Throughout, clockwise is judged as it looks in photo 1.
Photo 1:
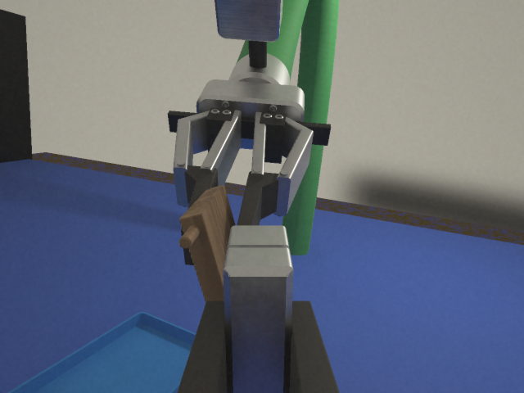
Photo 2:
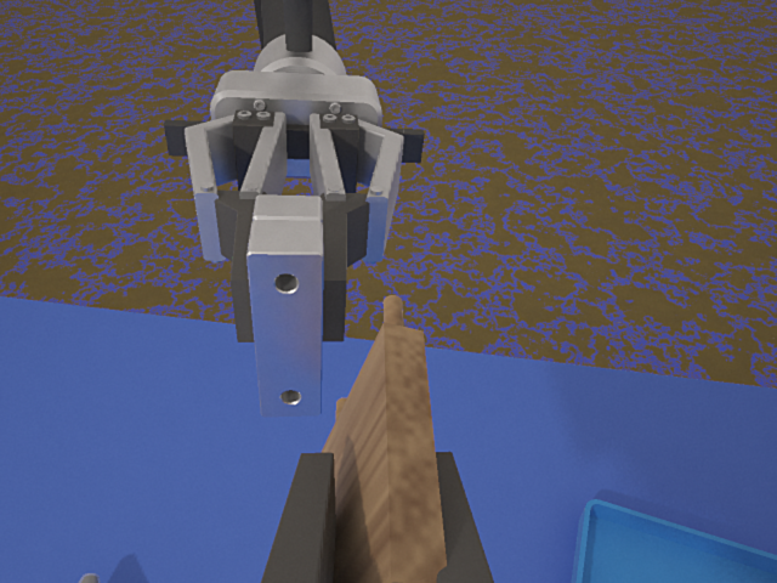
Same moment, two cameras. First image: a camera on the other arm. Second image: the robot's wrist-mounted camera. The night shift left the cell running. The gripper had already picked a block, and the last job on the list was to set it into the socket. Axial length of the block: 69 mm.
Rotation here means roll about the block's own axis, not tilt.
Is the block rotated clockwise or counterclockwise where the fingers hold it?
counterclockwise
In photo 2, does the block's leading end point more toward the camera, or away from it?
away
